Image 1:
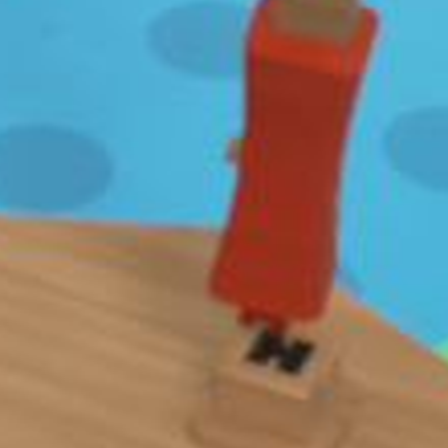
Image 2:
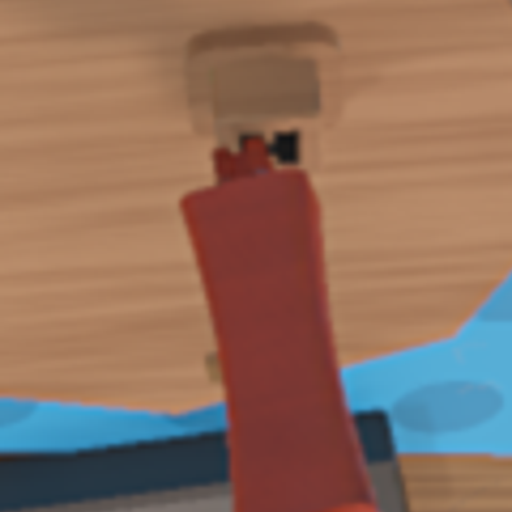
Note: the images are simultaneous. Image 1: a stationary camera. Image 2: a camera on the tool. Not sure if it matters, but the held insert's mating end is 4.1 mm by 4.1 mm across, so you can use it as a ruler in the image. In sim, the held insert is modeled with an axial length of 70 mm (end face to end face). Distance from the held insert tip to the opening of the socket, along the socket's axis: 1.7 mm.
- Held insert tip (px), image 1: (266, 315)
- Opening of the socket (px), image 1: (280, 352)
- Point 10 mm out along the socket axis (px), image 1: (288, 257)
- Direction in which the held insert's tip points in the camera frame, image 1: [-0.11, 0.80, 0.59]
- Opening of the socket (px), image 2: (270, 149)
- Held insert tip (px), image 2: (241, 154)
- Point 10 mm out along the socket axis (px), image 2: (279, 256)
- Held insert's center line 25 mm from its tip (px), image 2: (295, 449)
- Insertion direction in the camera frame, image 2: [-0.08, -0.91, 0.40]
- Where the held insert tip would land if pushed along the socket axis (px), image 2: (240, 137)
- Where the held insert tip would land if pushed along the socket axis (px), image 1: (265, 331)
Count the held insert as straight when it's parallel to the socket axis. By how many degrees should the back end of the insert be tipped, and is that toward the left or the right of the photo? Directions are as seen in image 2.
5°, toward the left.
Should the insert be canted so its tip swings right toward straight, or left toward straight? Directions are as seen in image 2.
Right
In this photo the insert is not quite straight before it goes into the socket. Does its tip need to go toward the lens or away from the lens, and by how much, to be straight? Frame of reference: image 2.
Away from the lens, 4°
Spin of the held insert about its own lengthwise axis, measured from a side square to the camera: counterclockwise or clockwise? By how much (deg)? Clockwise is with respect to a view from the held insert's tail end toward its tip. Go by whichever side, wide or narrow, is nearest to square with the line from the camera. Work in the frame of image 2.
Hard to tell from this view: probably between 20° clockwise and 14° counterclockwise. A closer look or another angle would help.
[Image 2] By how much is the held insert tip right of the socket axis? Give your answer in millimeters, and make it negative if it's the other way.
-2.2
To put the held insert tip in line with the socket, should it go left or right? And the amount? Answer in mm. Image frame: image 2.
Right, 2.2 mm
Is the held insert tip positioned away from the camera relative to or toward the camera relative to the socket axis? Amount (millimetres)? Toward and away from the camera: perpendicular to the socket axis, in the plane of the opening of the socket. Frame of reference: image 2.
Toward, 1.9 mm
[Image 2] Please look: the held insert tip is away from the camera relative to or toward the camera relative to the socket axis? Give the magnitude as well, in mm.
Toward, 1.9 mm
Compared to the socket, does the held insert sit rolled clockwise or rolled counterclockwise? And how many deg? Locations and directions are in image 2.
Can't tell exactly from this view: probably between 2° counterclockwise and 31° counterclockwise. A closer look or another angle would help.
